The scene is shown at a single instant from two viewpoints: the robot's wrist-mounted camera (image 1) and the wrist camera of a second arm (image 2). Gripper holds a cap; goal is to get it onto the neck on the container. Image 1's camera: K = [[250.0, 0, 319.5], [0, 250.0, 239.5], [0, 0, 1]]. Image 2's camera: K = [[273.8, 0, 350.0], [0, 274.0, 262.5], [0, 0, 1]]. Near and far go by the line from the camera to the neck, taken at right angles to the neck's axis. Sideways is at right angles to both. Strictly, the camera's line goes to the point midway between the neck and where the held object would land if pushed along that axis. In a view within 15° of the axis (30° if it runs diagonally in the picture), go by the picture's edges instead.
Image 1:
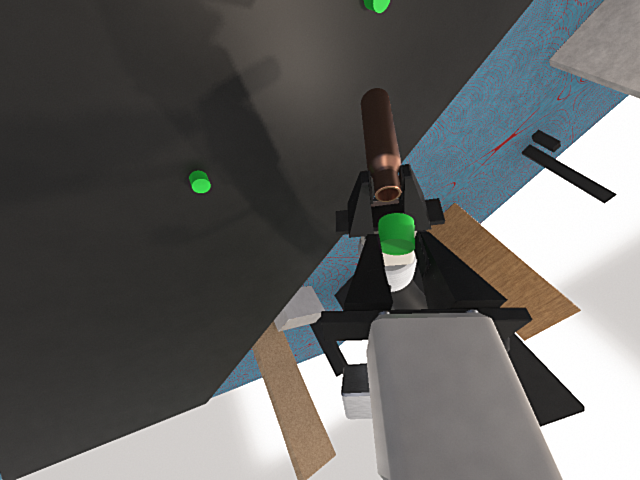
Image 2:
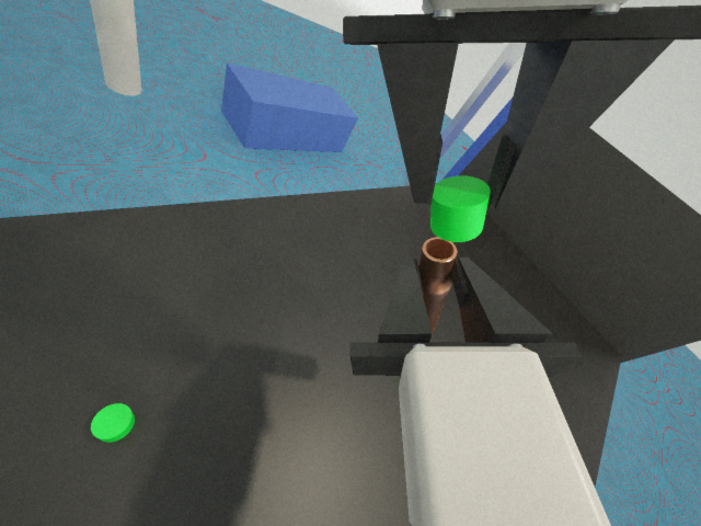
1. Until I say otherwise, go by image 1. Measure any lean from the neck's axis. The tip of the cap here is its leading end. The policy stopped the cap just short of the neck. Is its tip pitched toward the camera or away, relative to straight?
Its tip is pitched away from the camera.

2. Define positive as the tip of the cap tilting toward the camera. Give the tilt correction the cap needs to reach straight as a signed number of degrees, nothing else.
3.5

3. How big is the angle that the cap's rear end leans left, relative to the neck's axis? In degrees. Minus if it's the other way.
7.1

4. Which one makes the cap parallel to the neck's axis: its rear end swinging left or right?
right

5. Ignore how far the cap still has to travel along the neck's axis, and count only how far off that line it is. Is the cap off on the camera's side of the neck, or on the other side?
the other side

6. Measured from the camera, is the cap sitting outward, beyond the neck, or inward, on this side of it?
Outward

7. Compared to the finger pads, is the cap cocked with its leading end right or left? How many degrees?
right, 8.5 degrees
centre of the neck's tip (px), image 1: (388, 194)
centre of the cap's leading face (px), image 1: (396, 222)
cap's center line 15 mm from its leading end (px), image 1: (396, 243)
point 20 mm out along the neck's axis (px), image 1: (391, 221)
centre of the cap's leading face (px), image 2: (455, 225)
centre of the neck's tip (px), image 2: (439, 248)
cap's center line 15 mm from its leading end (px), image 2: (459, 196)
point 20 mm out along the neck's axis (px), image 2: (448, 218)
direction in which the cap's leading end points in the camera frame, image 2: [0.19, 0.66, 0.73]
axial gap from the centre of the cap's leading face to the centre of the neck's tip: 19.1 mm
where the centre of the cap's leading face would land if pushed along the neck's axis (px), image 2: (446, 254)
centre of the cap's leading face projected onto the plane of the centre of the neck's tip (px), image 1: (392, 197)

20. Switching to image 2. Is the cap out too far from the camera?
No

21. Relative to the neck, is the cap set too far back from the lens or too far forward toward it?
Too far forward toward the lens, 2.5 mm.
